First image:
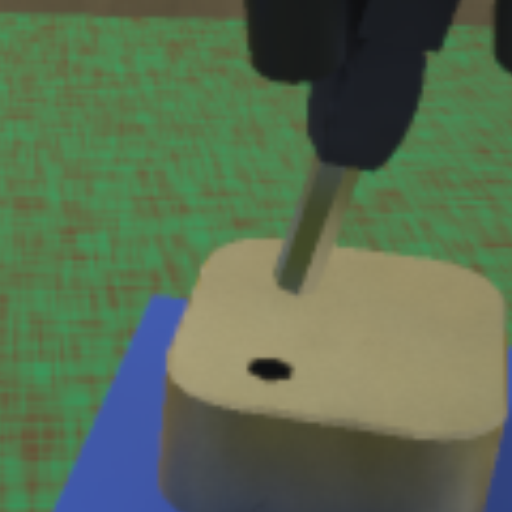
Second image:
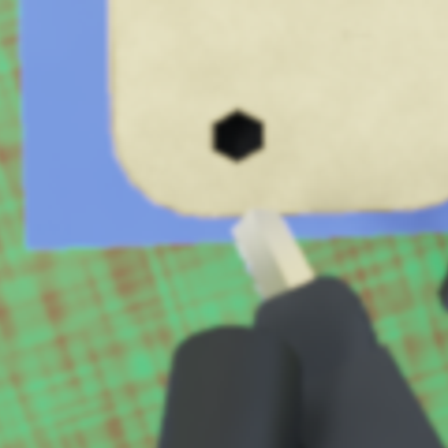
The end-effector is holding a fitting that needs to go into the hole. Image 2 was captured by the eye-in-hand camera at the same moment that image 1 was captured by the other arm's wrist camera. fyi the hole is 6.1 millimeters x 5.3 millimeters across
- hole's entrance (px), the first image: (270, 369)
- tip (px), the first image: (293, 283)
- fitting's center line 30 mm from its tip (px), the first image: (387, 27)
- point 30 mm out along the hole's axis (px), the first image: (300, 126)
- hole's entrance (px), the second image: (237, 135)
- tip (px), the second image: (258, 231)
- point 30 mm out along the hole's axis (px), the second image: (244, 273)
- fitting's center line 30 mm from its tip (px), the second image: (350, 414)
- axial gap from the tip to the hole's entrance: 13.5 mm
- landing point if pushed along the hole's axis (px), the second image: (254, 173)
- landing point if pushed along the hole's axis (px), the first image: (280, 388)
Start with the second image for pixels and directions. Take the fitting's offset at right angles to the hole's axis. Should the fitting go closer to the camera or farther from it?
Closer
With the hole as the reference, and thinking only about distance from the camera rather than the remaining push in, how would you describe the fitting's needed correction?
Closer to the camera
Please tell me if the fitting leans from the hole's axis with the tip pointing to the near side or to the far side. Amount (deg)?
near side, 3.2°
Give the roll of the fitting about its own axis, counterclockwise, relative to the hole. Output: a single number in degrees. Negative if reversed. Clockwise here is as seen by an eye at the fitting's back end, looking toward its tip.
18.2
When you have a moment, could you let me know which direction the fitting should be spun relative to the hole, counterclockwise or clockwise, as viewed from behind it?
Clockwise
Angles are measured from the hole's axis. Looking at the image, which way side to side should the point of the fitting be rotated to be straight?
Right
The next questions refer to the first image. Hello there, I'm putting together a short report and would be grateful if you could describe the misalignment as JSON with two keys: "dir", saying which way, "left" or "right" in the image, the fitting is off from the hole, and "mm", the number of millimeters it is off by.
{"dir": "right", "mm": 1.4}
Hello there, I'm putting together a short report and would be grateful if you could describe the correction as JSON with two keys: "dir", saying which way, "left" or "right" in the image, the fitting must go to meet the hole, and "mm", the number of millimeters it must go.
{"dir": "left", "mm": 1.4}
